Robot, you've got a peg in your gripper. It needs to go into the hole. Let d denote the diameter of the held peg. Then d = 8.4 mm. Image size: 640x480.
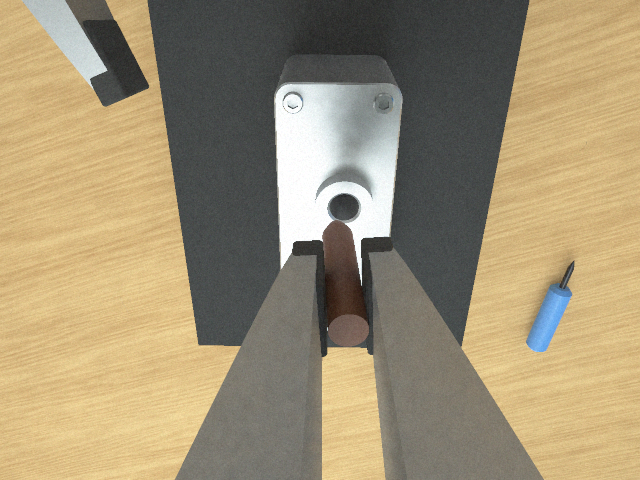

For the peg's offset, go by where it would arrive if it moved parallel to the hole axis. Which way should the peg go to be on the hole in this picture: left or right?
right
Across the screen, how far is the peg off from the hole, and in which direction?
2.5 mm to the left
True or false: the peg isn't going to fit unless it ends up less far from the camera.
False
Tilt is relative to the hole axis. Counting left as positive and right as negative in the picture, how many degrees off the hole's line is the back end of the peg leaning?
-2°
